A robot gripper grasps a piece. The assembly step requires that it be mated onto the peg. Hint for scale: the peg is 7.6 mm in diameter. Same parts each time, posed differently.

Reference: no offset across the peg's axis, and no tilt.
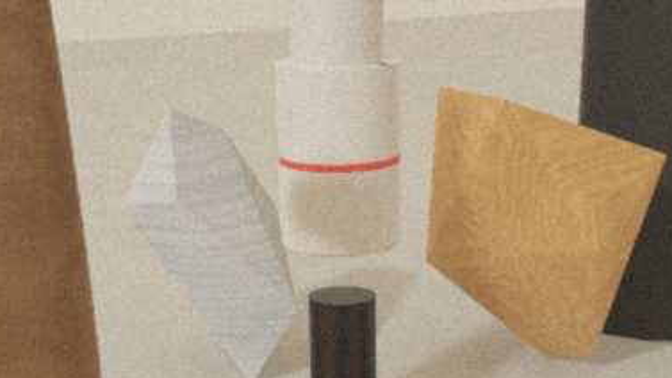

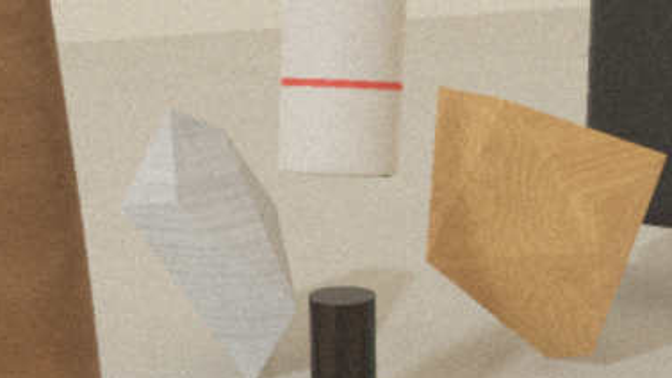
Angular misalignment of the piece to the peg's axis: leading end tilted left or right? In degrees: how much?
3° left
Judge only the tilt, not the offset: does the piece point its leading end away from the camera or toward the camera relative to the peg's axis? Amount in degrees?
9° toward

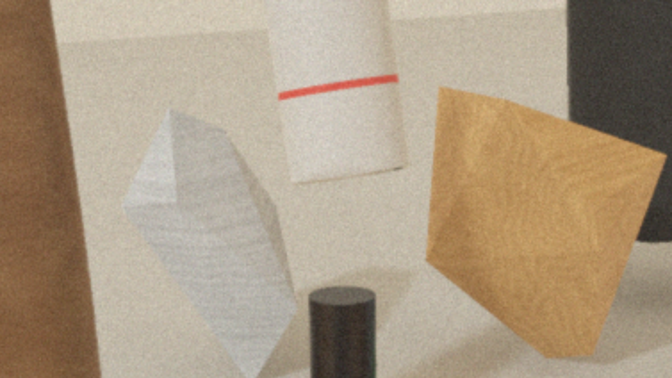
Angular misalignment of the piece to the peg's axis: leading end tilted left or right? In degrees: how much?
7° right
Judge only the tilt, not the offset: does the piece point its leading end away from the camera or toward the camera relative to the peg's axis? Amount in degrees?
10° toward

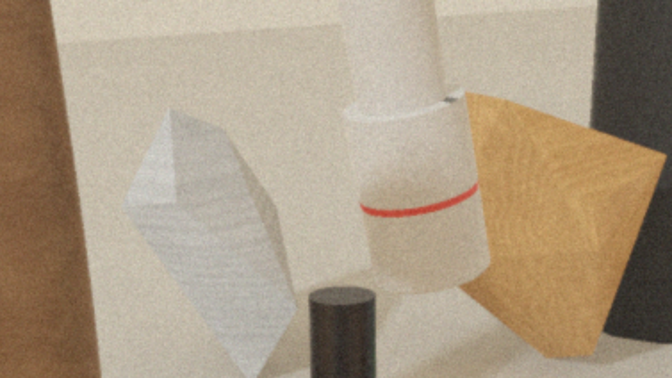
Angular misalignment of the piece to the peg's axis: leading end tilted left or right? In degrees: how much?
10° right
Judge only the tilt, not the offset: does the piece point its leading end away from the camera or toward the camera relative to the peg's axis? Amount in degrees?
6° away
